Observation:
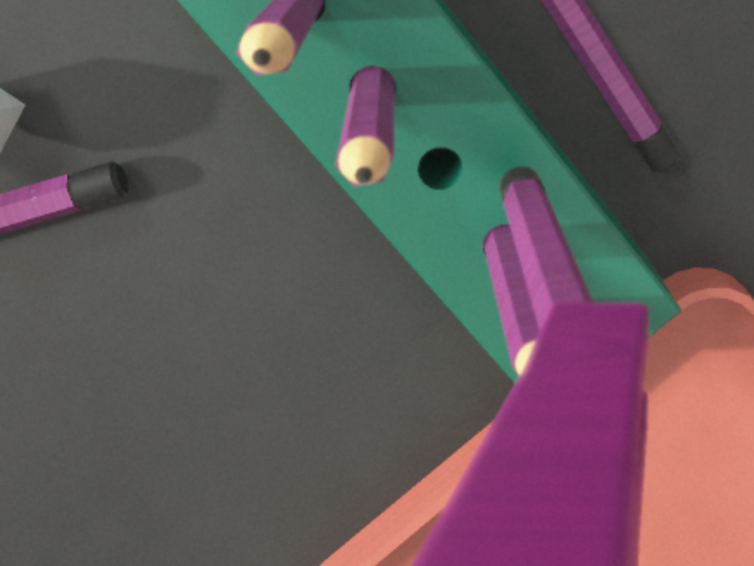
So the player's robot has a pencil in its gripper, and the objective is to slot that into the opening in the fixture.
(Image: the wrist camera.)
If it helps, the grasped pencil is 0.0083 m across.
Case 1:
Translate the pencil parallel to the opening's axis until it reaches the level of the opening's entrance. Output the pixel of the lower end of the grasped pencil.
(515, 174)

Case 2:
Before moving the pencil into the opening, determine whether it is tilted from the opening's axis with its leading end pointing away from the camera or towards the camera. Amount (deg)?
Away, 1 degree

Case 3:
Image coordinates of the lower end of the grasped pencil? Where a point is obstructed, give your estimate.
(520, 185)

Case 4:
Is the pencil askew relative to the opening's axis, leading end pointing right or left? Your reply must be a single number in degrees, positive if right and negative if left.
1

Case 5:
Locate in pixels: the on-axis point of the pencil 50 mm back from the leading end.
(549, 266)

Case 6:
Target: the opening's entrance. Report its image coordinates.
(440, 168)

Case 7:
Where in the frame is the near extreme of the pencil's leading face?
(516, 170)

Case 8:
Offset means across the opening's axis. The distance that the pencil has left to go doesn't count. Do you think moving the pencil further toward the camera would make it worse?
No

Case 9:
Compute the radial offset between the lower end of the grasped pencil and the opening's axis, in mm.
15 mm
